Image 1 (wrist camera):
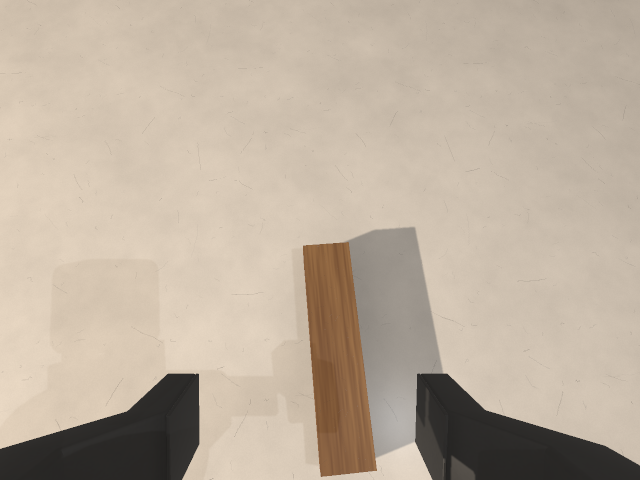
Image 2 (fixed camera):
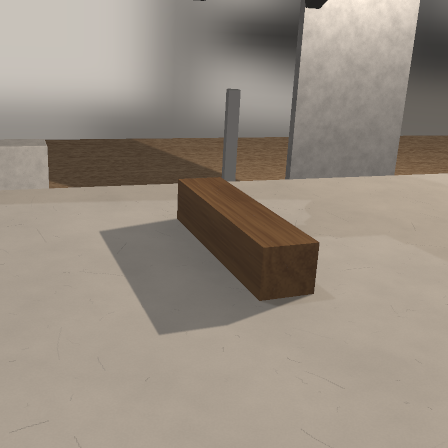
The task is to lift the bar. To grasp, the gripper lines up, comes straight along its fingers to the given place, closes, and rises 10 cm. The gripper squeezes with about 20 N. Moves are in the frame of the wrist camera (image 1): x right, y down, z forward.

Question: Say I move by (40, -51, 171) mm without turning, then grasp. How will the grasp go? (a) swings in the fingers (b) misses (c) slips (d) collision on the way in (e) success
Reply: d

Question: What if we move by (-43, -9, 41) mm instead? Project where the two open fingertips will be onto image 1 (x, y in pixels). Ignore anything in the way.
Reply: (131, 344) and (294, 345)

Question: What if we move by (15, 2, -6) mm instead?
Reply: (241, 423) and (467, 422)
